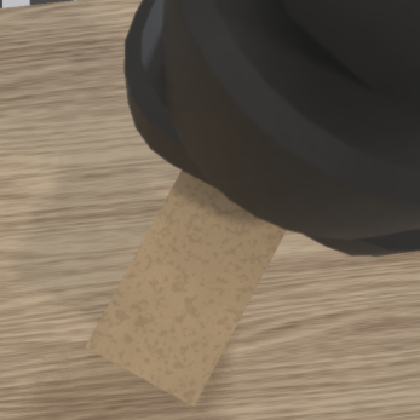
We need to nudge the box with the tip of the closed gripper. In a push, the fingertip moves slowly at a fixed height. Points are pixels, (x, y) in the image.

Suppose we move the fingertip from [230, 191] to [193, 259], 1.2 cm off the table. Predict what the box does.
It slides along with almost no turn.
